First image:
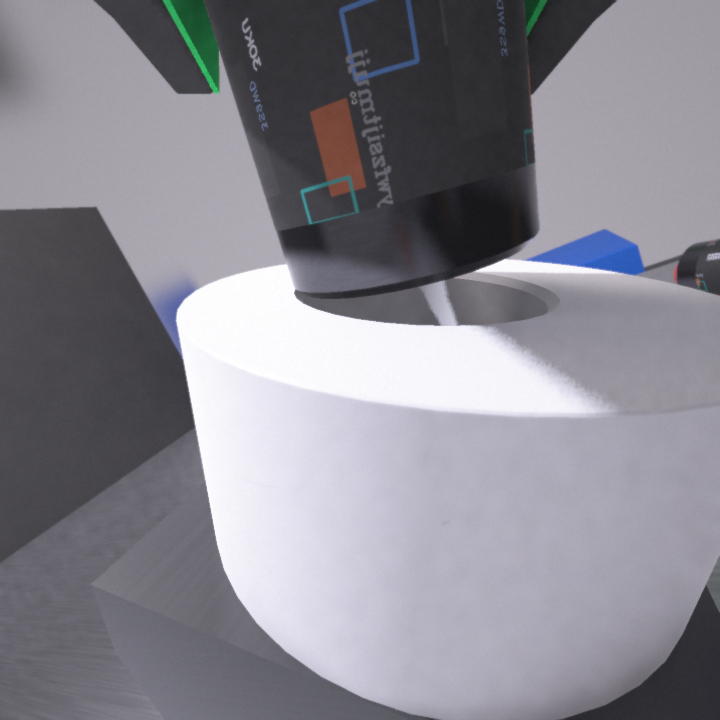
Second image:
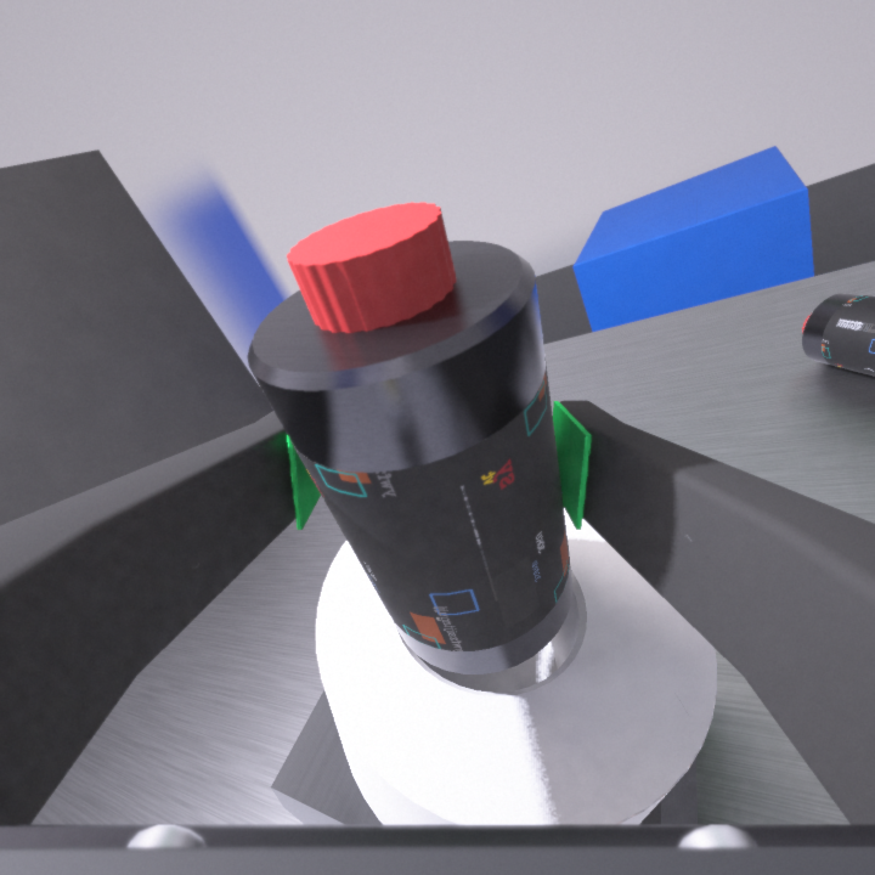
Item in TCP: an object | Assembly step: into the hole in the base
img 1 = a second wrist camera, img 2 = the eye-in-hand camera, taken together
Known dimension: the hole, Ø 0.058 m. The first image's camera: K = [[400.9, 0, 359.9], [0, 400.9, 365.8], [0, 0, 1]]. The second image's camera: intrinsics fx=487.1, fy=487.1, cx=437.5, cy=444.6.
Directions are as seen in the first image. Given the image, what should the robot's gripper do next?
Tilt the object's tail end 14° right and 2° away from the camera, pivoting on its leading end. Shift the object 2.9 mm right and 0.9 mm away from the camera. Then slide it straight in.
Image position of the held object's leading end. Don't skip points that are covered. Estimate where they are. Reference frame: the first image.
[410, 262]
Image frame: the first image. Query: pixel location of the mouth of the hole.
[421, 288]
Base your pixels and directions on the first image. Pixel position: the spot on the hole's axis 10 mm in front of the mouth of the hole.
[423, 246]
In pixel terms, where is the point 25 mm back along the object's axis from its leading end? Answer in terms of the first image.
[388, 146]
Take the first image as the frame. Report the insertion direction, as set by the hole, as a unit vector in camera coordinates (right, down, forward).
[0.00, 0.92, 0.39]
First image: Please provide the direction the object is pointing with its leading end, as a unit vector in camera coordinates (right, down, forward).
[0.24, 0.89, 0.38]
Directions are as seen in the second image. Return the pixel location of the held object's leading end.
[480, 587]
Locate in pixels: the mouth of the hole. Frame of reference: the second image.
[488, 597]
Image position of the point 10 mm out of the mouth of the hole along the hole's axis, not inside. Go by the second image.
[490, 579]
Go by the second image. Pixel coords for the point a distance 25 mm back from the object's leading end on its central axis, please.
[463, 536]
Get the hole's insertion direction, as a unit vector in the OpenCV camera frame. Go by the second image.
[0.00, 0.77, 0.63]
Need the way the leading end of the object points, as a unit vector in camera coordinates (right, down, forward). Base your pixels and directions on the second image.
[0.24, 0.75, 0.62]
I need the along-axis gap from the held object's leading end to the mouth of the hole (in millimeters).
6.5
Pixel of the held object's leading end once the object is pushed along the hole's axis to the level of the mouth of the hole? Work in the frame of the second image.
[479, 599]
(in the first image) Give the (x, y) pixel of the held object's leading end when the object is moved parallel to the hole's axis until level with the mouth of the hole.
[409, 289]
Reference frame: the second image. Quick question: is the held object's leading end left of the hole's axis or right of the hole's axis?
left
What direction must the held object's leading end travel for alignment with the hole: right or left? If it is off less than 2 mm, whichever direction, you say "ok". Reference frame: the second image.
right
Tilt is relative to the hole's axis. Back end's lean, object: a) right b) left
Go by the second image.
b
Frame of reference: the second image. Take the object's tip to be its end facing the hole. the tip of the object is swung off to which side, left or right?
right
